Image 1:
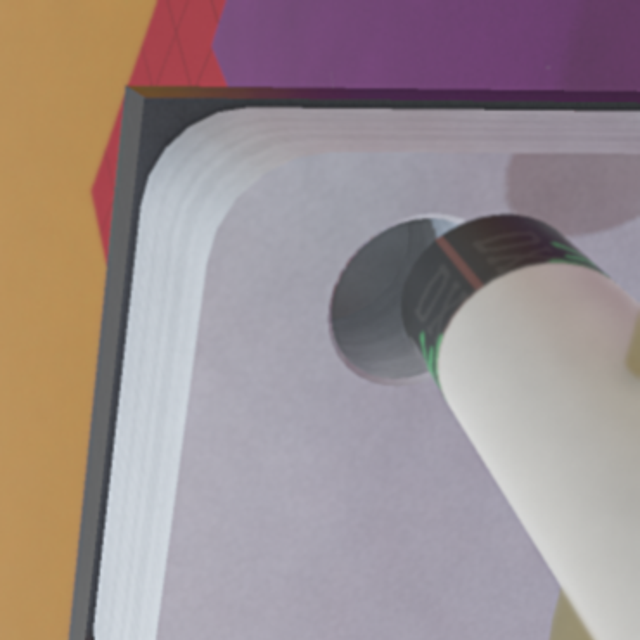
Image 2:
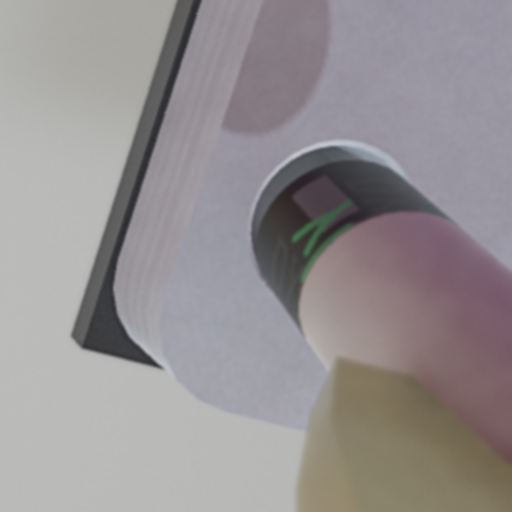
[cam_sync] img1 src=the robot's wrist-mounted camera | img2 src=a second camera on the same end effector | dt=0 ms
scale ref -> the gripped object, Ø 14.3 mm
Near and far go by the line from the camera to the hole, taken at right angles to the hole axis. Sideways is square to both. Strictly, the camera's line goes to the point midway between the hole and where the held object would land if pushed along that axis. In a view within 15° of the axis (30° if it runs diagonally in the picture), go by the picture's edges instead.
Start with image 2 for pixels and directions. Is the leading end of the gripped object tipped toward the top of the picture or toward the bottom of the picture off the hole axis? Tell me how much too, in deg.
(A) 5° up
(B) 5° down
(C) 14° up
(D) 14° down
C

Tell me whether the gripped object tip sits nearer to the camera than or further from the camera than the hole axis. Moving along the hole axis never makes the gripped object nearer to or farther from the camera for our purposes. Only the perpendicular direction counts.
nearer

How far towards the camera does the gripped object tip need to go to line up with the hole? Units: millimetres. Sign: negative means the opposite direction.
-4.5
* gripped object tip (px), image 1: (489, 295)
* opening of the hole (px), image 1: (415, 302)
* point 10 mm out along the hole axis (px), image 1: (472, 341)
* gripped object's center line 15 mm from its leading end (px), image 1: (550, 369)
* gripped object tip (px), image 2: (336, 235)
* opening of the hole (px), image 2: (332, 226)
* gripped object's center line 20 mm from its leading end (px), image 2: (430, 339)
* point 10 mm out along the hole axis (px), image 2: (378, 242)
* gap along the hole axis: 11.3 mm
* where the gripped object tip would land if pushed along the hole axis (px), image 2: (288, 217)
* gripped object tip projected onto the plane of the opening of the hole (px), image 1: (422, 254)
